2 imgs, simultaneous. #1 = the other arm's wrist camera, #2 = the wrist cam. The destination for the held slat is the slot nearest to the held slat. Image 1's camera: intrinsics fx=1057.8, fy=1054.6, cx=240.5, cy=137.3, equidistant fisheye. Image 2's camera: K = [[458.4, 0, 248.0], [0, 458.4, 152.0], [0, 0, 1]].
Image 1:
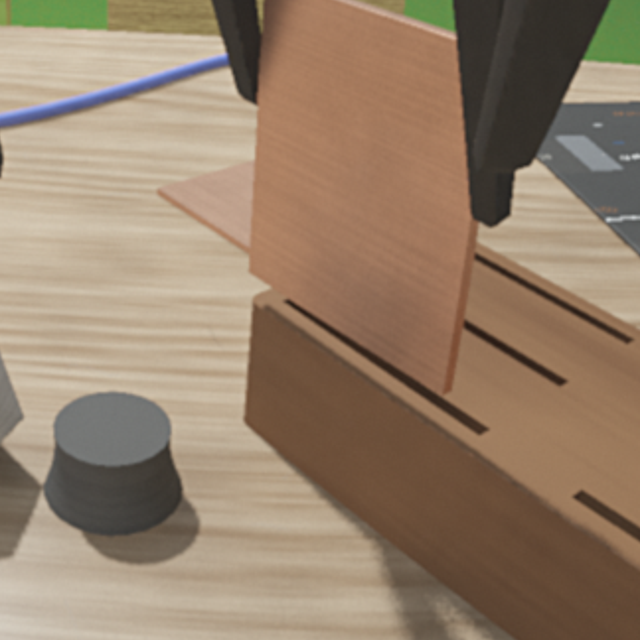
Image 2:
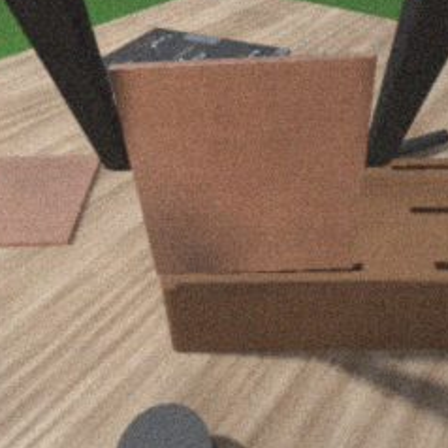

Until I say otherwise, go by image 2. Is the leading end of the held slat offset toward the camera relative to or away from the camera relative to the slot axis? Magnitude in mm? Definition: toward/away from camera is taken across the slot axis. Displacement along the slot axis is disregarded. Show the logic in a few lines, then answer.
Image 2: lower end at [254, 268], slot at [272, 268]
Image 1: lower end at [342, 328], slot at [379, 361]
Let g be the gap along the axis, d the offset away from image 2's camera, and s the offset to the right in image 2
s ≈ -5.9 mm
In image 2 it looks -0.2 mm out along the axis: 0.65 g + 0.76 d + 0.02 s = -0.2
In image 1 it looks -8.9 mm across the axis (right is positive): 0.69 d + 0.73 s = -8.9
Solving: g = 7.7 mm, d = -6.7 mm
So: 6.7 mm toward
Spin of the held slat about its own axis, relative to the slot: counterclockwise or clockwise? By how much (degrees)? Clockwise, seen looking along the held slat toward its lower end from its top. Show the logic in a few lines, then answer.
Across its lower end, its midline runs from [157, 272] to [351, 264]
Matched to the slot, that would run from [157, 272] to [351, 264]
So it's rolled about 0°
So: 0°
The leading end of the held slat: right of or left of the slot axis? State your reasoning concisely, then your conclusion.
Lower end at [254, 268], slot at [272, 268]
Gap along the axis ≈ 7.7 mm
Pushed straight in, it lands at [254, 284]
Its miss has a component of 17.8 px left
Scale that way ≈ 3.04 px/mm
Offset = 17.8 / 3.04 = 5.9 mm
So: Left
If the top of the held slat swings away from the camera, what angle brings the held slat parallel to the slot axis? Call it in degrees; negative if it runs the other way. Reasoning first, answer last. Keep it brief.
Lower end at [254, 268]
50 mm back along its center line: [246, 133]
If it were straight, that would be at [253, 134]
The difference has a component of 1.2 px away from the camera
At about 2.17 px/mm, that's 1.2 / 2.17 = 0.6 mm
Its top leans asin(0.6 / 50) = 1° that way, so its lower end points toward the camera
So: -1
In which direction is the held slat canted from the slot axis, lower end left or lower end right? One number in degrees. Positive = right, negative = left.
+2
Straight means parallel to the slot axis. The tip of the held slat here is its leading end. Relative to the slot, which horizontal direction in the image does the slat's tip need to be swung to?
Left
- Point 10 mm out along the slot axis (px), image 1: [384, 323]
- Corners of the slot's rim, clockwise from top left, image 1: [281, 301], [293, 296], [490, 429], [479, 436]
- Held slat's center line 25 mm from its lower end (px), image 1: [352, 223]
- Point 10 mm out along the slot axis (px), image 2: [272, 247]
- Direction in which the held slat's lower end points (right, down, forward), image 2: [0.05, 0.82, 0.57]
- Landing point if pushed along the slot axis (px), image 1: [338, 357]
